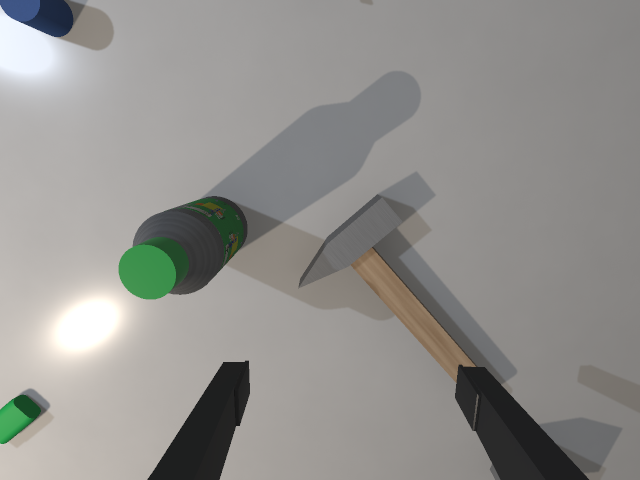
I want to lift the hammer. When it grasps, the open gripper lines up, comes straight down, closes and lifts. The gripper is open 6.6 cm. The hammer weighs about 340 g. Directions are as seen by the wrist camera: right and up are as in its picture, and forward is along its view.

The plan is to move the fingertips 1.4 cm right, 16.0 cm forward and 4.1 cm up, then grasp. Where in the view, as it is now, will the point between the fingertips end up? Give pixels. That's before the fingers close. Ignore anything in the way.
(352, 244)

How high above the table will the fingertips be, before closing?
1.1 cm

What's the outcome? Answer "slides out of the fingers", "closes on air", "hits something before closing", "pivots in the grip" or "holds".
holds

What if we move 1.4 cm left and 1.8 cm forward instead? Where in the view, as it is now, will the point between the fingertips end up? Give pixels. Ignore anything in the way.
(309, 360)

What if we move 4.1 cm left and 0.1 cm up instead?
(223, 375)
